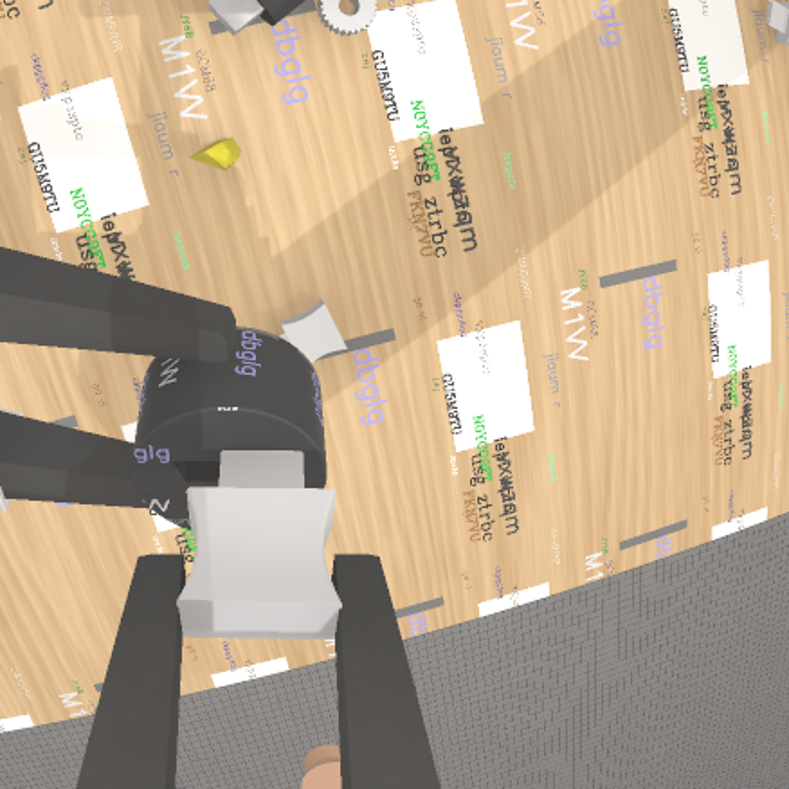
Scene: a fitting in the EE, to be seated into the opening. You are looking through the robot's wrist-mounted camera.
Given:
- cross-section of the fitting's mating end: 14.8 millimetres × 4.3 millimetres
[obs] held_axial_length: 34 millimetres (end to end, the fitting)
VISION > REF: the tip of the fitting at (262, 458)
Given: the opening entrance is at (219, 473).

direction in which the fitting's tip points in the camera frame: [0.03, -0.74, 0.67]
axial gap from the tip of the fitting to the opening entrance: 0.0003 m
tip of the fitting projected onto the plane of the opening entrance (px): (262, 457)
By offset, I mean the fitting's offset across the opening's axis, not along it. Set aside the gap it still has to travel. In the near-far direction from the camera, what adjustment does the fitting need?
Move it farther from the camera.
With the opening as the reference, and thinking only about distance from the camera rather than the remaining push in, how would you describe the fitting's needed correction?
Further from the camera
